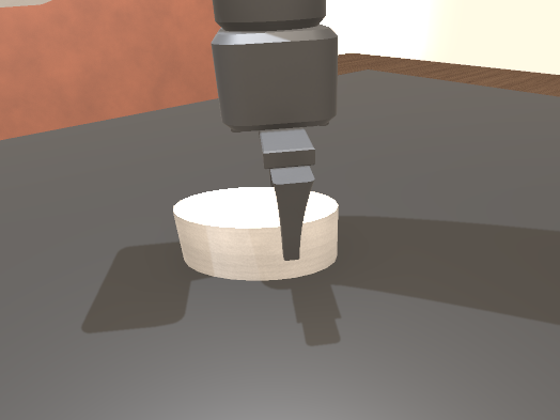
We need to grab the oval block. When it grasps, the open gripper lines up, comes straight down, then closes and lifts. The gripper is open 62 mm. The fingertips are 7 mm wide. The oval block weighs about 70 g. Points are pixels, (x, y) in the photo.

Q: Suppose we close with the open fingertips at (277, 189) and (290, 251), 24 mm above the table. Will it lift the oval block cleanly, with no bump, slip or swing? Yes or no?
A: Yes
